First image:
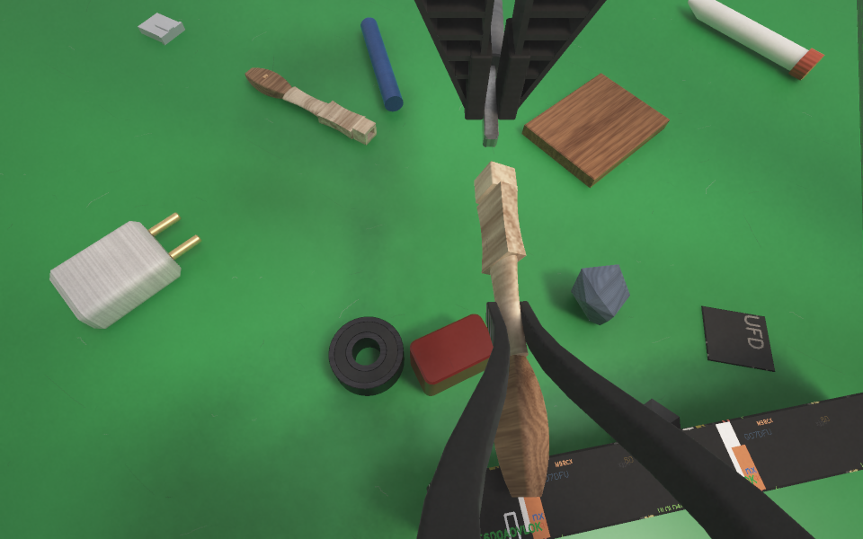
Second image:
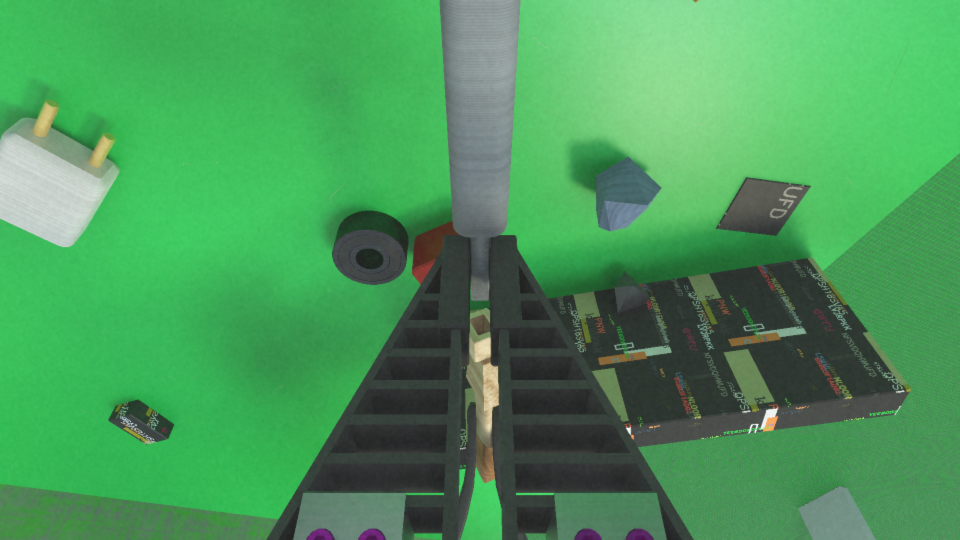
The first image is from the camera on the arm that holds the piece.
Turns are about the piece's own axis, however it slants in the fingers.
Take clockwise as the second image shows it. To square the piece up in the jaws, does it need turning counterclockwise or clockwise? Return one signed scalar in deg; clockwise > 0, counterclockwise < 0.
25
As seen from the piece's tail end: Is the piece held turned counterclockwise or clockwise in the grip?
clockwise
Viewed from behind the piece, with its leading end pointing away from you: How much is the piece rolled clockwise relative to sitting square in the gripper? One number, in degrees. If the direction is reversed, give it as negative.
25
